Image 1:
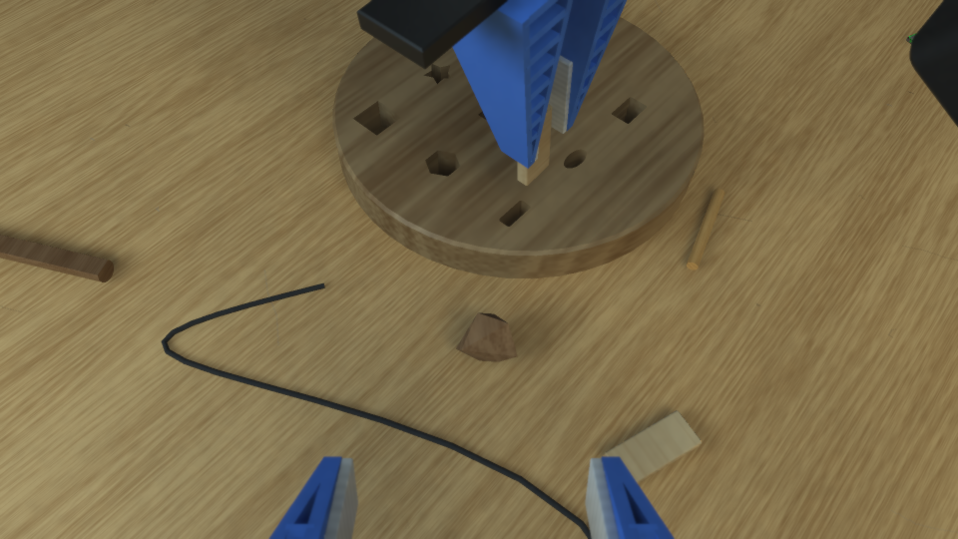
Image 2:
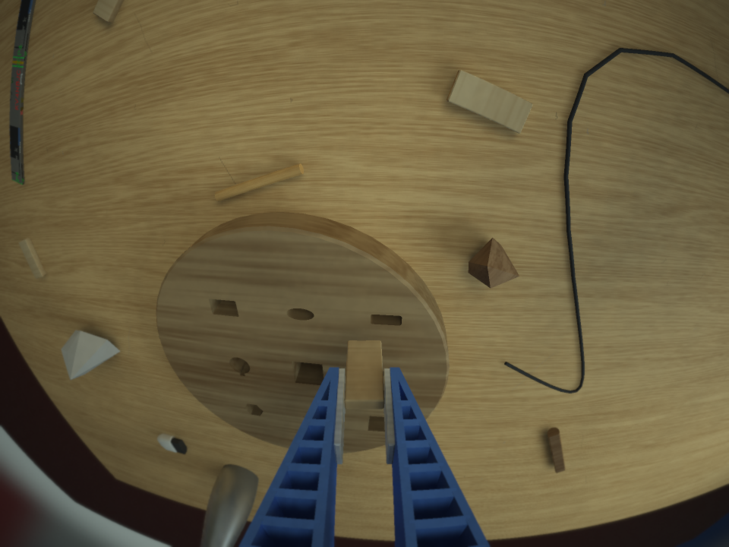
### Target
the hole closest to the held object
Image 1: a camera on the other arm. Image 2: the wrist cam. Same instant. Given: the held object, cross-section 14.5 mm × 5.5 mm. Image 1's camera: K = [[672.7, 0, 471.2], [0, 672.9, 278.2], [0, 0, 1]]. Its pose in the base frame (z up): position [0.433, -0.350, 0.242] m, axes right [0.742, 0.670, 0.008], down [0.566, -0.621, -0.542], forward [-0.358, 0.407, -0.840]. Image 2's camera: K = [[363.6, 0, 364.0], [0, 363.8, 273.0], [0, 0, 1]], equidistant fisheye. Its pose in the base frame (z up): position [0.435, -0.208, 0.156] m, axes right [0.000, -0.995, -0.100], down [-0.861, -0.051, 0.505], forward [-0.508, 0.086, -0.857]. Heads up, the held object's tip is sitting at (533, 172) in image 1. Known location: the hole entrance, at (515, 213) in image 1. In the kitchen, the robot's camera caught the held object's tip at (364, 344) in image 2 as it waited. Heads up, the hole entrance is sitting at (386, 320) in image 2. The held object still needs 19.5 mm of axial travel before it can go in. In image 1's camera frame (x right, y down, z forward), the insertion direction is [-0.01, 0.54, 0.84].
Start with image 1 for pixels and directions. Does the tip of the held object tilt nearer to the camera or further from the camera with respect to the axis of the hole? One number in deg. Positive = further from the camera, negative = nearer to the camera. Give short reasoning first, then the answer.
Tip at (533, 172)
10 mm back along its center line: (533, 156)
If it were straight, that would be at (535, 154)
The difference has a component of 1.5 px nearer to the camera
At about 1.9 px/mm, that's 1.5 / 1.9 = 0.8 mm
Its rear end leans asin(0.8 / 10) = 5° that way, so its tip points further from the camera
Answer: 5

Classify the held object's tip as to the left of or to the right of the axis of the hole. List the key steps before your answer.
Tip at (533, 172), hole at (515, 213)
Gap along the axis ≈ 19.5 mm
Pushed straight in, it lands at (529, 203)
Its miss has a component of 13.2 px to the right
Scale that way ≈ 2.36 px/mm
Offset = 13.2 / 2.36 = 5.6 mm
Answer: right

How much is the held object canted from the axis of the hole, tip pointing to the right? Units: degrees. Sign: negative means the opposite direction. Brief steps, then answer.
Tip at (533, 172)
10 mm back along its center line: (533, 156)
If it were straight, that would be at (535, 154)
The difference has a component of 1.6 px to the left
At about 2.57 px/mm, that's 1.6 / 2.57 = 0.6 mm
Its rear end leans asin(0.6 / 10) = 3° that way, so its tip points to the right
Answer: 3

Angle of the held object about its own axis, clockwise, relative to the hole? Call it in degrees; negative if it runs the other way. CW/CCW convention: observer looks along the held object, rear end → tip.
0

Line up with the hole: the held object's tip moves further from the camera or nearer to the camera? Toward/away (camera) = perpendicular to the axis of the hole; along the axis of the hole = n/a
nearer
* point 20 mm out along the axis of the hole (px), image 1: (518, 181)
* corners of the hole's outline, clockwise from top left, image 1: (498, 219), (520, 199), (531, 206), (508, 227)
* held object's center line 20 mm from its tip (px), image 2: (364, 378)
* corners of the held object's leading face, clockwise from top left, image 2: (348, 340), (380, 340), (380, 348), (348, 348)
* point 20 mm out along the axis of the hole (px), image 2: (383, 348)
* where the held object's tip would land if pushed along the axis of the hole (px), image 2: (368, 317)
